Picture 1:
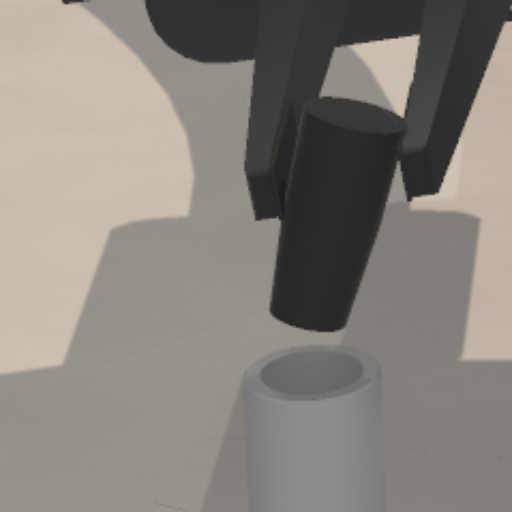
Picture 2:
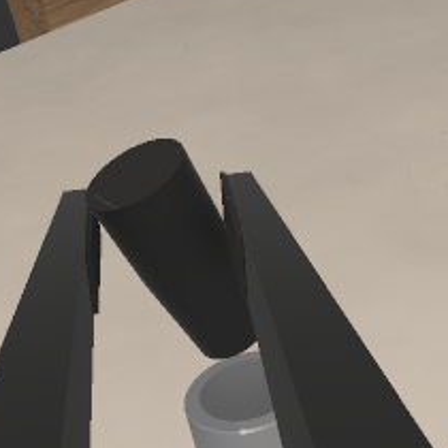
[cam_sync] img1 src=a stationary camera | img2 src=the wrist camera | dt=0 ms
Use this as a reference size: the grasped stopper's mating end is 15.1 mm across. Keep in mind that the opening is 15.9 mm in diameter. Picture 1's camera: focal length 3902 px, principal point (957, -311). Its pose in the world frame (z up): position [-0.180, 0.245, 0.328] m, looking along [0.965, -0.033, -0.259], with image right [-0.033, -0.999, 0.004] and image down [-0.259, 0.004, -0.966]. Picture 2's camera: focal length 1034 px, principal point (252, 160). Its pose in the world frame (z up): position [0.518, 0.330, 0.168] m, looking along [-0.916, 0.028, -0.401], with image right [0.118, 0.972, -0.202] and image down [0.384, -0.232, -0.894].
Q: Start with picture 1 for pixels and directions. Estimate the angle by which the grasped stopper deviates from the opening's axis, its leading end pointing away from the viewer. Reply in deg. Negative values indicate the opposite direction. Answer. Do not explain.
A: -4
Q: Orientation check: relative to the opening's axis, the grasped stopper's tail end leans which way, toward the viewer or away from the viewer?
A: away
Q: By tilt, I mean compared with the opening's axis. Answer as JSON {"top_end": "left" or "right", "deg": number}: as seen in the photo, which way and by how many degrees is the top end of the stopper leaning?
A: {"top_end": "right", "deg": 15}
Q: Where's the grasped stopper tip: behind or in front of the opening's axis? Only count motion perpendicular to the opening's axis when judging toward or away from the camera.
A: in front
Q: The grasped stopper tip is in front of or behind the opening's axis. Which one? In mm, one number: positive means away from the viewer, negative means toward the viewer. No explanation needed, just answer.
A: -1.9
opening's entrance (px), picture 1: (311, 372)
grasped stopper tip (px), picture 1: (307, 316)
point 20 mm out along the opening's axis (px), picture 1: (306, 252)
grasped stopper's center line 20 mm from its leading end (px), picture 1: (337, 194)
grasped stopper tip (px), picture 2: (233, 330)
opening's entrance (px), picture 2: (247, 388)
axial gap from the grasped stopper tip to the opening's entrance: 10.1 mm
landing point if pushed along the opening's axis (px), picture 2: (246, 382)
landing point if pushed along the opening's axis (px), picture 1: (310, 377)
